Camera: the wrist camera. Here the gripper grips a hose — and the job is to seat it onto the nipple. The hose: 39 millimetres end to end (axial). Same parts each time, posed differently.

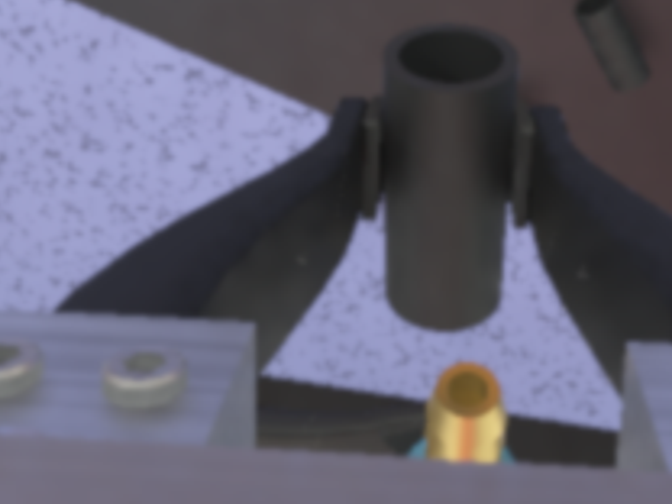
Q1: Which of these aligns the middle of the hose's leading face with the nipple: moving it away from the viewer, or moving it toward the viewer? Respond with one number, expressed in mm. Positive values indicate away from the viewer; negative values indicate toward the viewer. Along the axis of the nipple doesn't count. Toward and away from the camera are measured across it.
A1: -3.2

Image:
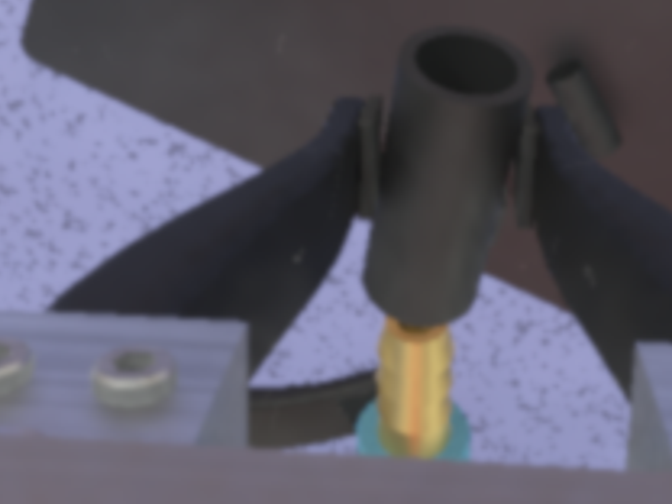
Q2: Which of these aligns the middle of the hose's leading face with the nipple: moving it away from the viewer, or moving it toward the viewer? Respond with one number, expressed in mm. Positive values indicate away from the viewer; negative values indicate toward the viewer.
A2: 7.0

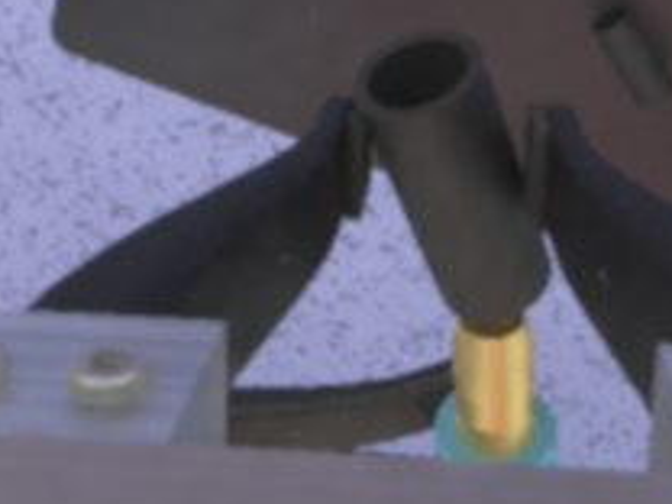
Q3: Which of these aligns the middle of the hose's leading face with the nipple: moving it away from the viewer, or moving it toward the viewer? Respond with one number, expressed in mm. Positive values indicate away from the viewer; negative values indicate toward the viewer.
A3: -1.9

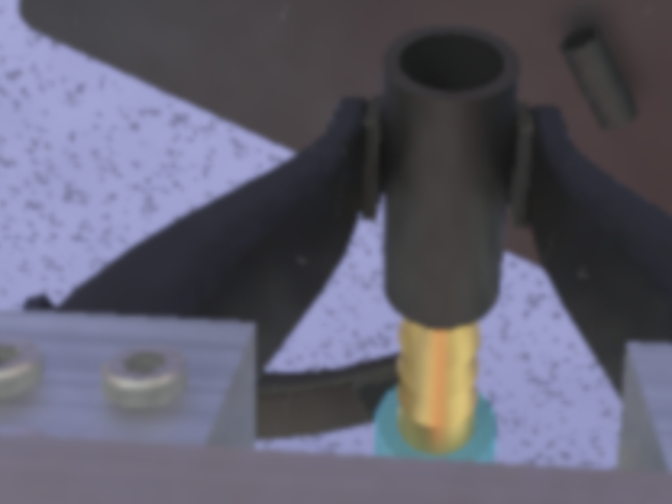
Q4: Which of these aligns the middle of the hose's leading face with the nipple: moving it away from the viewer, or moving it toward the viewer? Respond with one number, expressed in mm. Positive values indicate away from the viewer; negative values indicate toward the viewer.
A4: 0.0

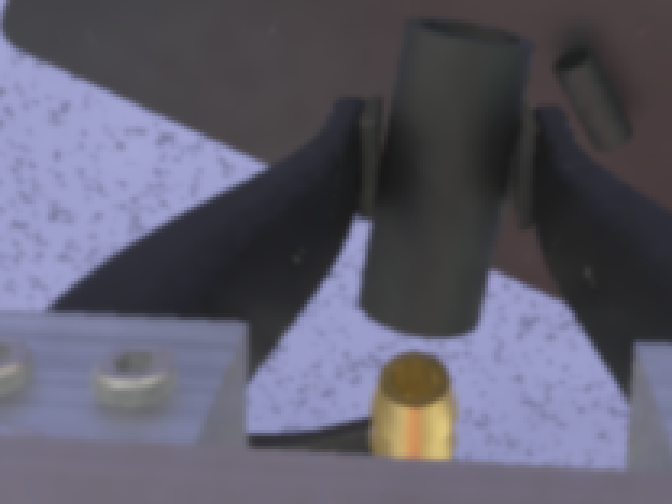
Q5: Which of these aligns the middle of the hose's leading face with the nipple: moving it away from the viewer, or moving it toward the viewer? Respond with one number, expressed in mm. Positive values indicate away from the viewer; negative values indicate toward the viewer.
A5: -3.8

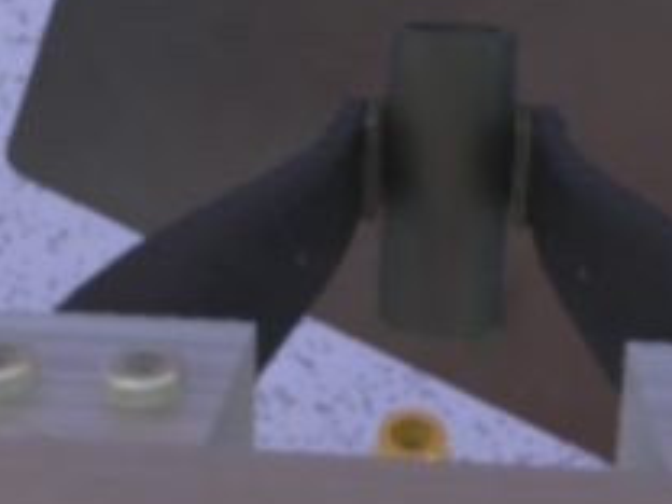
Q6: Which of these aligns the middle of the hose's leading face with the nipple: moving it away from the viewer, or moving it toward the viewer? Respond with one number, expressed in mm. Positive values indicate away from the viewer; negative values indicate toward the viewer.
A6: -1.3

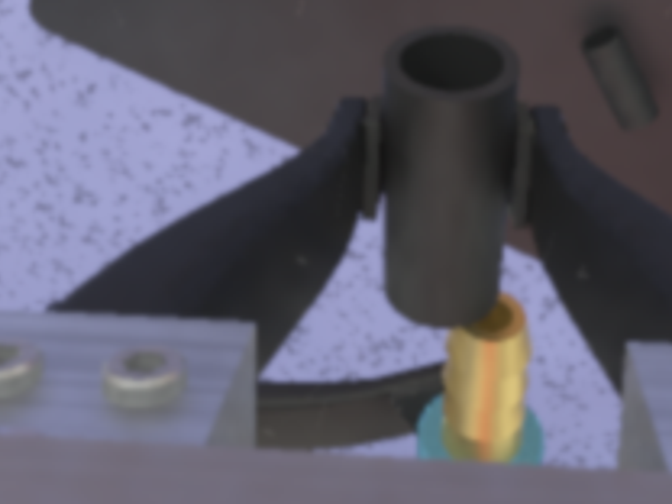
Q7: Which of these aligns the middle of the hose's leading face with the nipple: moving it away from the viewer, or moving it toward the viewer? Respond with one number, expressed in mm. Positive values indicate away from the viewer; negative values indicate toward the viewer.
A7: -4.5
